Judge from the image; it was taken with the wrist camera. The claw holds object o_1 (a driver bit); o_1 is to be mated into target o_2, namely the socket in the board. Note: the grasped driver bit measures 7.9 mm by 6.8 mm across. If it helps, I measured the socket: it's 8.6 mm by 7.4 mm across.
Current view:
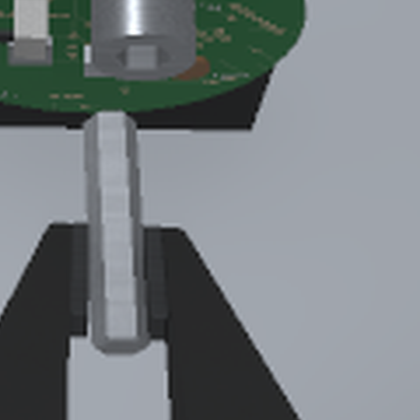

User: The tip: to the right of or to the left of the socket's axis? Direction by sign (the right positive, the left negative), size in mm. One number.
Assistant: -5.1
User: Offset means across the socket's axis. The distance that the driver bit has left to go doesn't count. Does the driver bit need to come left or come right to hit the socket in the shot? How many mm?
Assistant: Right, 5.1 mm
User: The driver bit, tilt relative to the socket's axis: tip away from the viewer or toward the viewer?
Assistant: Away
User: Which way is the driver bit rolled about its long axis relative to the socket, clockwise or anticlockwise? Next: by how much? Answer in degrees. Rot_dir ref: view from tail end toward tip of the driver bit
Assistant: Unclear from this view: somewhere between 18.0° clockwise and 13.0° anticlockwise. I'd look again from closer, or from another side.
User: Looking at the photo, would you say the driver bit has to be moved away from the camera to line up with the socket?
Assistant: No
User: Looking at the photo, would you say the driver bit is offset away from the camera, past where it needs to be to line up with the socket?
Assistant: Yes
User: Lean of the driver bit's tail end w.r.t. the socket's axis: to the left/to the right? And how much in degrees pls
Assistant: Right, 2.4°
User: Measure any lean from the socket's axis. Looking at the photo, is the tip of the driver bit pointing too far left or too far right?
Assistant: It's pointing too far left.
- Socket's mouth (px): x=143, y=58
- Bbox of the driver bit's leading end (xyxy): [87, 111, 131, 129]
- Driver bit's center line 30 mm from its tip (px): x=119, y=316
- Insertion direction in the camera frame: [0.00, -0.89, 0.46]
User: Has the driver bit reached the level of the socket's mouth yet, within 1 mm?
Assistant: No
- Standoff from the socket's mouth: 7.4 mm
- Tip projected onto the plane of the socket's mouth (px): x=109, y=75
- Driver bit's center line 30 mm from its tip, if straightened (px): x=110, y=320
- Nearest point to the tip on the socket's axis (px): x=144, y=104
